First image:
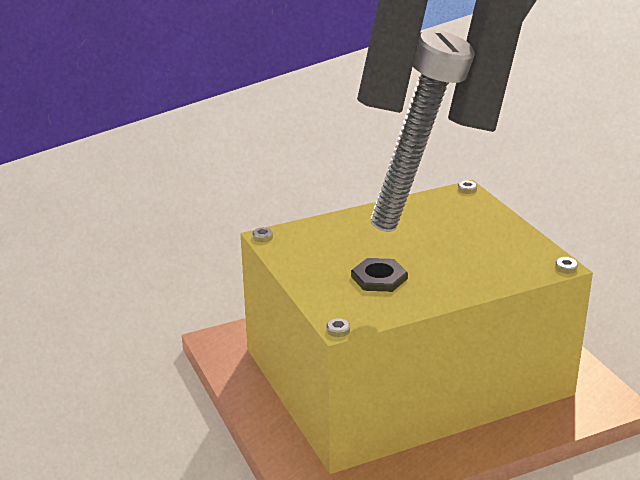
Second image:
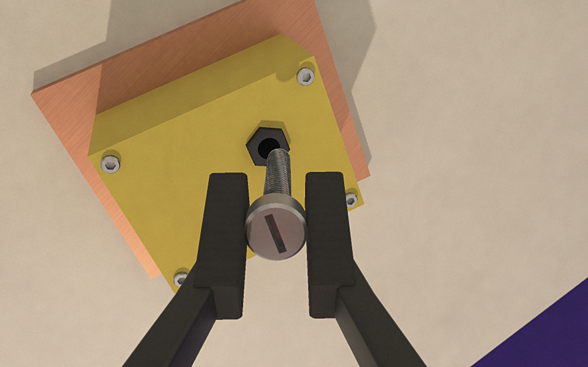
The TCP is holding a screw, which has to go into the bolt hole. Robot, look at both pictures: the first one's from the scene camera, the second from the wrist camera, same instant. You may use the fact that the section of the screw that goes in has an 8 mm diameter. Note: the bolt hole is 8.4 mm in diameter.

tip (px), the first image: (383, 224)
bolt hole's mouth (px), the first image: (379, 270)
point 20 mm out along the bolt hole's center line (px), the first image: (380, 210)
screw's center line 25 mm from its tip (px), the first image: (409, 148)
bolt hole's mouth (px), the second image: (269, 148)
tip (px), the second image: (278, 159)
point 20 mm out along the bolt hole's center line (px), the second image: (282, 170)
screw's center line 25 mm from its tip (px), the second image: (277, 186)
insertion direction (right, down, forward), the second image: [-0.27, -0.42, 0.87]
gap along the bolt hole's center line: 17.1 mm
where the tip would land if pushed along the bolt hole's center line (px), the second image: (267, 141)
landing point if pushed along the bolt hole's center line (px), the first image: (382, 275)
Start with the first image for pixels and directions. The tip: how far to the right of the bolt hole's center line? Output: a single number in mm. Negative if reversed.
0.9
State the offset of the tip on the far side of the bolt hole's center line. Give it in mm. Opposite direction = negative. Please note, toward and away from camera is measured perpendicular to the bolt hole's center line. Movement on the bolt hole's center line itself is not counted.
-2.9
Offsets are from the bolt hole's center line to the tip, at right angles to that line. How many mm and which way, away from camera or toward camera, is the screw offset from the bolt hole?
2.9 mm toward the camera.
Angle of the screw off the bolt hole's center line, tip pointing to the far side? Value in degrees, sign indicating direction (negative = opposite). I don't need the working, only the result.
3
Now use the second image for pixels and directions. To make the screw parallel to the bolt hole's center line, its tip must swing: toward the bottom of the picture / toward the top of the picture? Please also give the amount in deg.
5 degrees up
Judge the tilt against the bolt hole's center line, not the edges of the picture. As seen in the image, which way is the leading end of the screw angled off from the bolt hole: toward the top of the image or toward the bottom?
bottom
